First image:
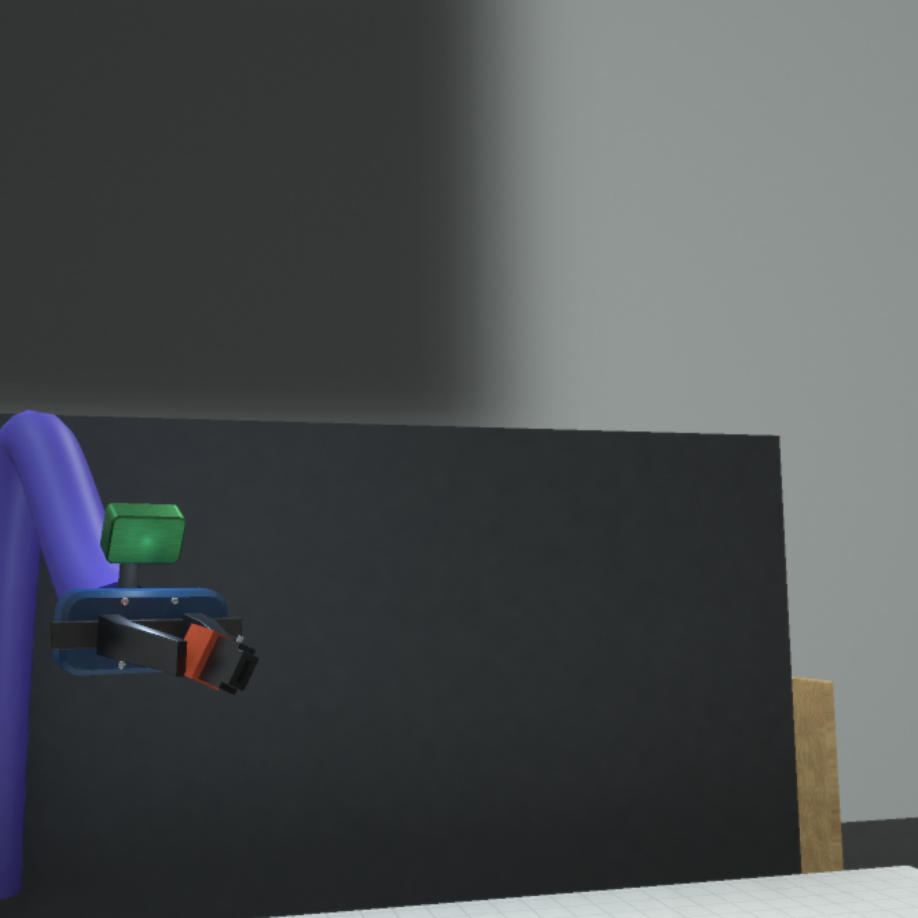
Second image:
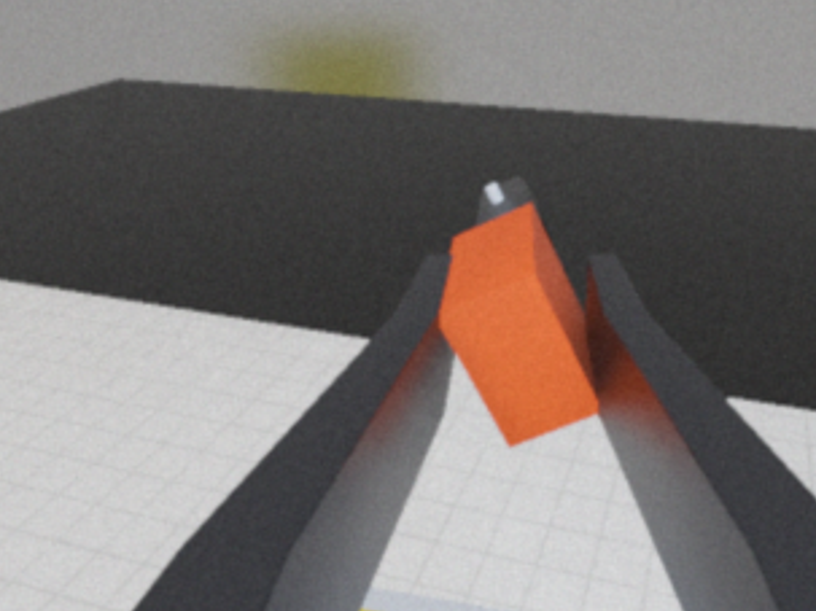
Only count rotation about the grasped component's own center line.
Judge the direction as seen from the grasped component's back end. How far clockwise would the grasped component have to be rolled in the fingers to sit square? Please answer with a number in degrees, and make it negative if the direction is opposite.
25
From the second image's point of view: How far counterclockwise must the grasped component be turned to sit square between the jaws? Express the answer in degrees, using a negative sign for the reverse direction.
-25
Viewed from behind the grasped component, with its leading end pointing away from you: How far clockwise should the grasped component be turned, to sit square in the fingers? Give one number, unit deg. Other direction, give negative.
25
